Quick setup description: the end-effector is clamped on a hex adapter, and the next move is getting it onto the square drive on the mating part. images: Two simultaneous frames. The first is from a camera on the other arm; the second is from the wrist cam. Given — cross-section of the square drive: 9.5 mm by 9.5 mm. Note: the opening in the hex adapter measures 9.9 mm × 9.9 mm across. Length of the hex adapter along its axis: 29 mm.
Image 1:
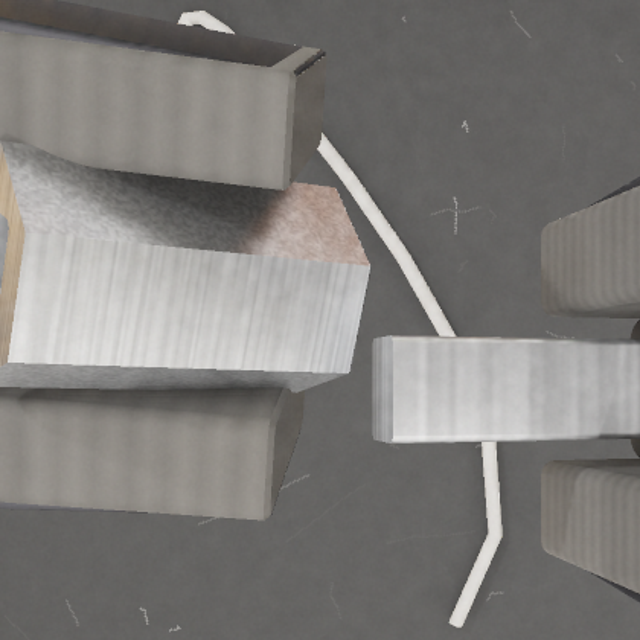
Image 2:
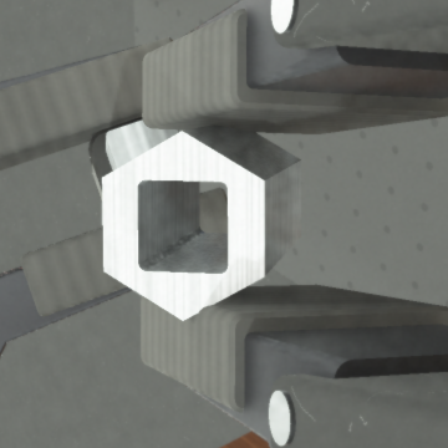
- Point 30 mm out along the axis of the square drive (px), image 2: (161, 136)
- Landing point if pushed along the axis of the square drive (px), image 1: (364, 293)
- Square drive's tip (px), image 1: (382, 389)
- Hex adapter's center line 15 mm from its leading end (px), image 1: (161, 280)
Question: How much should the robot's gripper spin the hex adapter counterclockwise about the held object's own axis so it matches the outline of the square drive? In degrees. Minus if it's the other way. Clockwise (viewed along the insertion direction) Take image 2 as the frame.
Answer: 19
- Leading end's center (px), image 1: (318, 292)
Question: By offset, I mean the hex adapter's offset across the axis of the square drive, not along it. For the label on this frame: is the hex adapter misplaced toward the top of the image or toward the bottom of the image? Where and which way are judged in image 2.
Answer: Bottom
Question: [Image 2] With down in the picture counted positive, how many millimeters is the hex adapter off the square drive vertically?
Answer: 5.8 mm
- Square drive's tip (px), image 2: (149, 154)
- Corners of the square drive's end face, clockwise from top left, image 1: (372, 338), (392, 335), (392, 443), (372, 439)
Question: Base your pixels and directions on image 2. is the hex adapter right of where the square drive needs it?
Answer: yes
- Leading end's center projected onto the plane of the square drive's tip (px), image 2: (231, 197)
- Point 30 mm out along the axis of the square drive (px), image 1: (10, 389)
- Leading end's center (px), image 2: (235, 196)
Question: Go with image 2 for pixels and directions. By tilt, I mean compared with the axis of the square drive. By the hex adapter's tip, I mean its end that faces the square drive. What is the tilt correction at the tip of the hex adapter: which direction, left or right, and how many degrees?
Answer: Left, 18°
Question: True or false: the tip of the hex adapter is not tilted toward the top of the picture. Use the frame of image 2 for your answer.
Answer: False
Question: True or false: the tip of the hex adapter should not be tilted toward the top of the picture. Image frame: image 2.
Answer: True
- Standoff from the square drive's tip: 4.4 mm
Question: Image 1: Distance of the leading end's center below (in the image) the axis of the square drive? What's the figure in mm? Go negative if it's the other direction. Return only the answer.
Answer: -8.9
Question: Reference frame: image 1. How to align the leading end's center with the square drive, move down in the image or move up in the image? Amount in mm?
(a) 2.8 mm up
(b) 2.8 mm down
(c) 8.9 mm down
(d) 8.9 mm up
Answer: c
